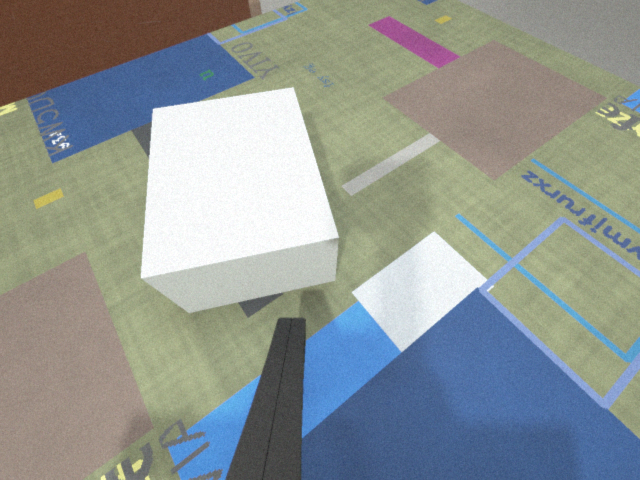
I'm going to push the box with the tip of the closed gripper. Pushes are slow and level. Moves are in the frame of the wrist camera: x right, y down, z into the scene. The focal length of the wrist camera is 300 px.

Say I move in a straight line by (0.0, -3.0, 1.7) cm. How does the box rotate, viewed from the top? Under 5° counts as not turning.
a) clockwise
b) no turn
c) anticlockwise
c

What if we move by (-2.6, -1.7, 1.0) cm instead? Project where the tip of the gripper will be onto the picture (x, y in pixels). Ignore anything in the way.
(218, 267)

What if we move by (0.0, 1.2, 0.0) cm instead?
(292, 363)

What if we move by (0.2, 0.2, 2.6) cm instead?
(303, 311)

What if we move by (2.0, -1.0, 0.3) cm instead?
(357, 292)

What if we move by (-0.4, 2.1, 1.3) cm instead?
(285, 375)
